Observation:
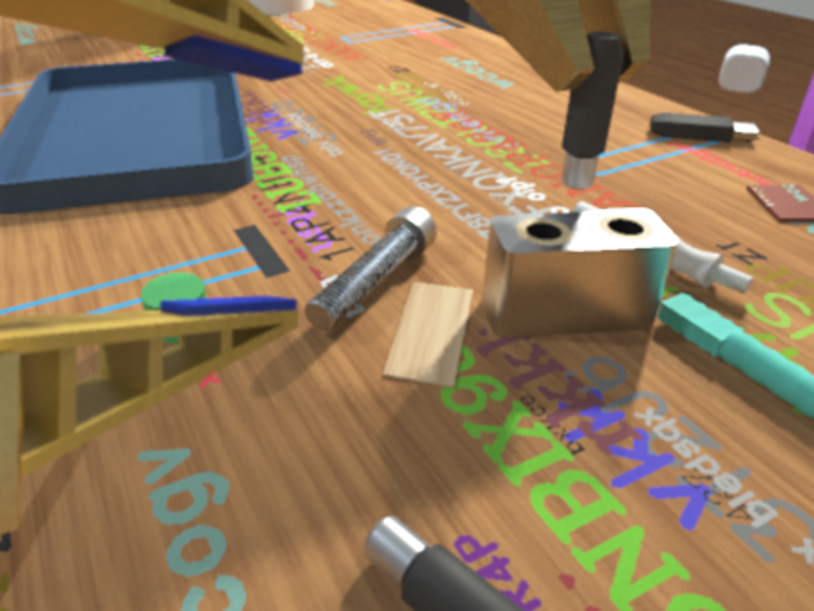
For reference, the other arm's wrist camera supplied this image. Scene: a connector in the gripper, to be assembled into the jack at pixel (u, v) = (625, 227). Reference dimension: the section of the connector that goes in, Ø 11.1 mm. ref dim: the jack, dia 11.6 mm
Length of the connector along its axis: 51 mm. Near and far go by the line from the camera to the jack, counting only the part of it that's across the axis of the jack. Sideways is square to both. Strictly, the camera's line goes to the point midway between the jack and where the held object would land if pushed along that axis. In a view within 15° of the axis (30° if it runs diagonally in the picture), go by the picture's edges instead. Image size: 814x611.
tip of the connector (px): [576, 185]
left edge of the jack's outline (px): [607, 223]
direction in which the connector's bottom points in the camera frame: [0.02, 0.84, 0.54]
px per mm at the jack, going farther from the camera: 1.5
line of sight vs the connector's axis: 65 deg
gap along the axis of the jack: 5 mm
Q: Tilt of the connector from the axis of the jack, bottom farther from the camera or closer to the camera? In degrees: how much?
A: 0 deg
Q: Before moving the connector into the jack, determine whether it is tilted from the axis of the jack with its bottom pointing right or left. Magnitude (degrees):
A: 0 deg
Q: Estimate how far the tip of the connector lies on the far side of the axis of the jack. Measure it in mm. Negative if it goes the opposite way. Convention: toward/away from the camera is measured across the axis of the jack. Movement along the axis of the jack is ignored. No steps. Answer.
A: 15
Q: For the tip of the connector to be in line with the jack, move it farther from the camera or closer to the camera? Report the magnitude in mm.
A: closer, 15 mm
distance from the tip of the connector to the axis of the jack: 24 mm
